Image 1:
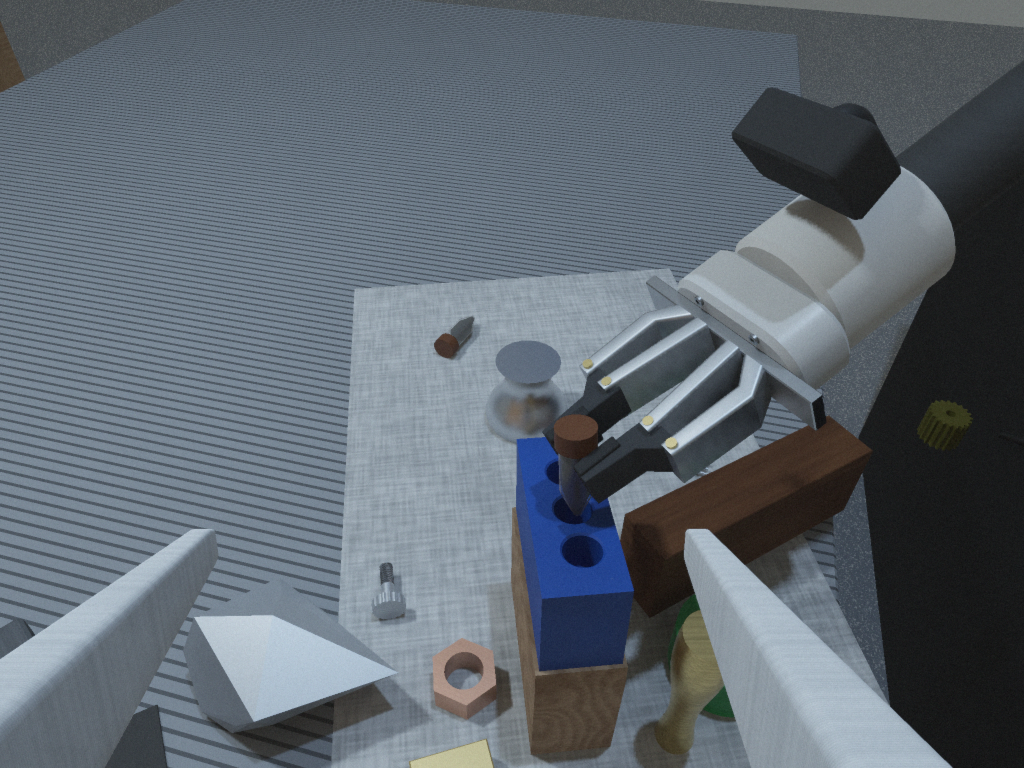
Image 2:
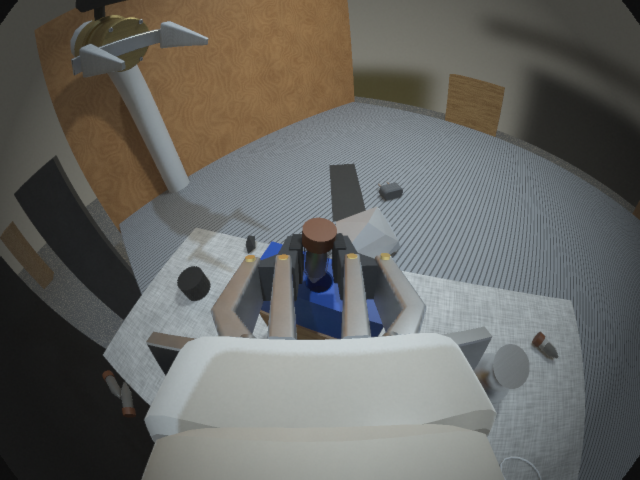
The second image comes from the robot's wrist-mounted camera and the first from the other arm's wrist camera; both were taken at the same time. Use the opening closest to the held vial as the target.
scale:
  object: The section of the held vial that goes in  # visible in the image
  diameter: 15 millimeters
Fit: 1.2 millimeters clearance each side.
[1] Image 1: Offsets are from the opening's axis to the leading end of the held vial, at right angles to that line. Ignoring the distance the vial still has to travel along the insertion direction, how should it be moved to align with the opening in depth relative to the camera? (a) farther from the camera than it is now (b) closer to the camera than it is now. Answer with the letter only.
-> a
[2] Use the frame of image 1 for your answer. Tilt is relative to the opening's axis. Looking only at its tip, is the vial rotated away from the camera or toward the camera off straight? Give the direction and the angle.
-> Toward the camera, 3°
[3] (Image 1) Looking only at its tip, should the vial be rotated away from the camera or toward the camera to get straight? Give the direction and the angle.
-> Away from the camera, 3°
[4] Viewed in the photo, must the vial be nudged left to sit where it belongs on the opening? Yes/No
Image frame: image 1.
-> Yes
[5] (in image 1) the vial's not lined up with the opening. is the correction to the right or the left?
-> to the left
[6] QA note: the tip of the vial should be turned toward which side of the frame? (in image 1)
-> Left
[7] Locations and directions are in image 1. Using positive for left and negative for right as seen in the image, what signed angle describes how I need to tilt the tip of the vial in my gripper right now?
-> 4°
